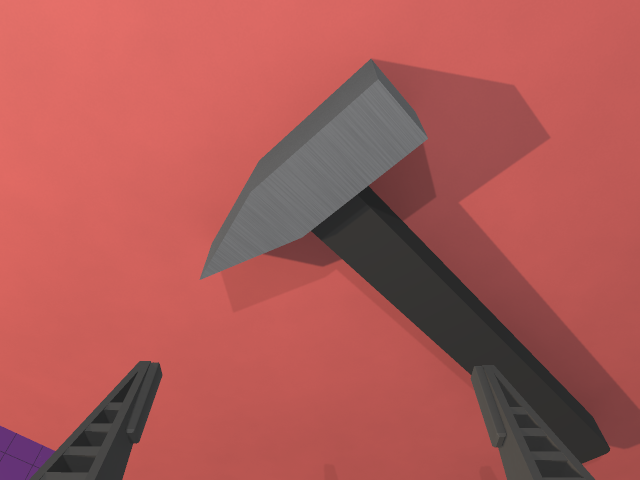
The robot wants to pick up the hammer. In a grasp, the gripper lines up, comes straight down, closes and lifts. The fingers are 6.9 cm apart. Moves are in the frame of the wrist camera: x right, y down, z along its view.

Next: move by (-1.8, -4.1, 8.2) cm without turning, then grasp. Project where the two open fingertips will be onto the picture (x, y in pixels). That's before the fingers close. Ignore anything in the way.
(183, 209) and (359, 211)

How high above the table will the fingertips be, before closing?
3.1 cm

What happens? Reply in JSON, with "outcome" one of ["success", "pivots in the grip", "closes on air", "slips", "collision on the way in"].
{"outcome": "closes on air"}

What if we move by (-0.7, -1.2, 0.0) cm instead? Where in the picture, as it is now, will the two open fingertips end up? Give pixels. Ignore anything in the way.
(130, 314) and (440, 317)

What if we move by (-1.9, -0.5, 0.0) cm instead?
(75, 346) and (385, 350)
